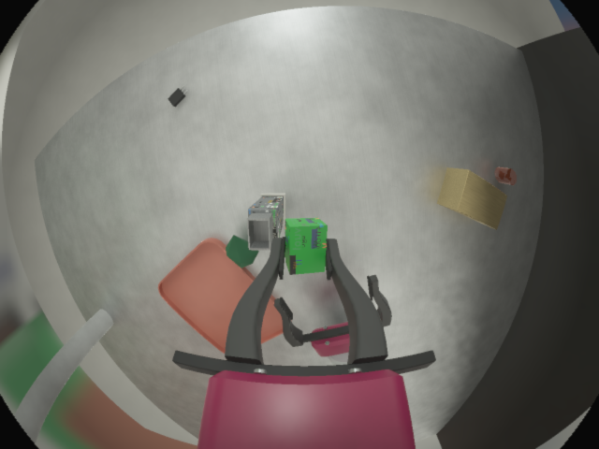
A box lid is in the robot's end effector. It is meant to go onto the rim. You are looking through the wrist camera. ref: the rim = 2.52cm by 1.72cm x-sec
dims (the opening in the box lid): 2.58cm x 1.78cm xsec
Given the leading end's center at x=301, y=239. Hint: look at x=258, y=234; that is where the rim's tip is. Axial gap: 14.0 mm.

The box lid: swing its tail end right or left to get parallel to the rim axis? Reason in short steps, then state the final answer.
Leading end at x=301, y=239
20 mm back along its center line: x=308, y=250
If it were straight, that would be at x=301, y=251
The difference has a component of 6.2 px right
At about 1.67 px/mm, that's 6.2 / 1.67 = 3.7 mm
Its tail end leans asin(3.7 / 20) = 11° that way, so its leading end points left
Answer: Left
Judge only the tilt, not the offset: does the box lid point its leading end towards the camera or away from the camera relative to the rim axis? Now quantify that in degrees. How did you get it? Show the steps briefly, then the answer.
Leading end at x=301, y=239
20 mm back along its center line: x=308, y=250
If it were straight, that would be at x=301, y=251
The difference has a component of 2.1 px towards the camera
At about 1.56 px/mm, that's 2.1 / 1.56 = 1.3 mm
Its tail end leans asin(1.3 / 20) = 4° that way, so its leading end points away from the camera
Answer: Away, 4°
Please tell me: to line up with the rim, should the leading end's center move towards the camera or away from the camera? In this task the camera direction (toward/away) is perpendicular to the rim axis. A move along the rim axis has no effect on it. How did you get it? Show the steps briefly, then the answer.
Leading end at x=301, y=239, rim at x=258, y=234
Gap along the axis ≈ 14.0 mm
Pushed straight on, it lands at x=301, y=233
Its miss has a component of 12.8 px towards the camera
Scale that way ≈ 1.26 px/mm
Offset = 12.8 / 1.26 = 10.2 mm
Answer: Away
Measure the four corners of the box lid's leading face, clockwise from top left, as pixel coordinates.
x=284, y=218, x=317, y=217, x=316, y=258, x=285, y=261
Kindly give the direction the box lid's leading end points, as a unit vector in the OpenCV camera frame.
[-0.20, -0.26, 0.95]
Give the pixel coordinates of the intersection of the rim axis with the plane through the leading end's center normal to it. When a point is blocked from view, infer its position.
x=255, y=241
